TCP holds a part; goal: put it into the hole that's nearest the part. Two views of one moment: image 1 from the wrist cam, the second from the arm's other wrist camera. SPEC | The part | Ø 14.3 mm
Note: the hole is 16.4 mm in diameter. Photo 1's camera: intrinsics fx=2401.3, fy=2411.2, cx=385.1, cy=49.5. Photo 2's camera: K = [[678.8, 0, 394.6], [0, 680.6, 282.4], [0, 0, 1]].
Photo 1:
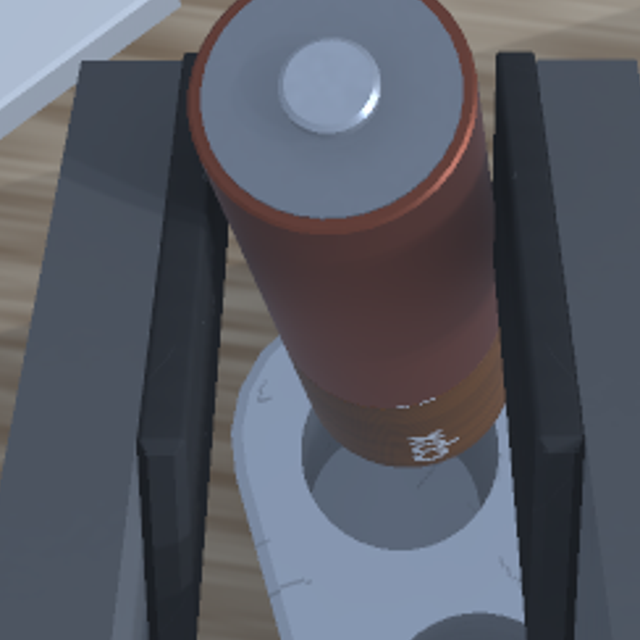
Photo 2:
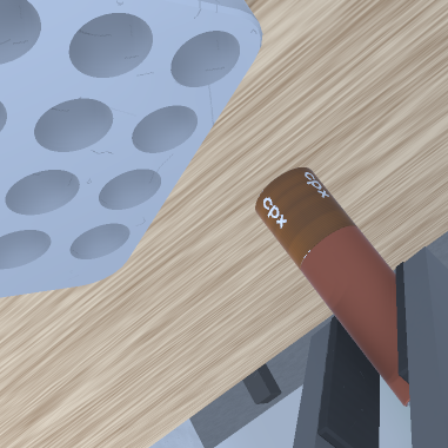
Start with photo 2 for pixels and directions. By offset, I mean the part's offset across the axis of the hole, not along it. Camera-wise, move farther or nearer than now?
Farther
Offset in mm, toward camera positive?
1.1 mm
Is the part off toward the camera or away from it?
toward
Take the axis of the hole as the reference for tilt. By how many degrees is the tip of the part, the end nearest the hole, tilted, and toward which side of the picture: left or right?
6° to the left
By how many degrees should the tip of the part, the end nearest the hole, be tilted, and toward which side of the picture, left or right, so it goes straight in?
6° to the right
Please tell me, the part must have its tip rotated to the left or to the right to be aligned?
To the right.
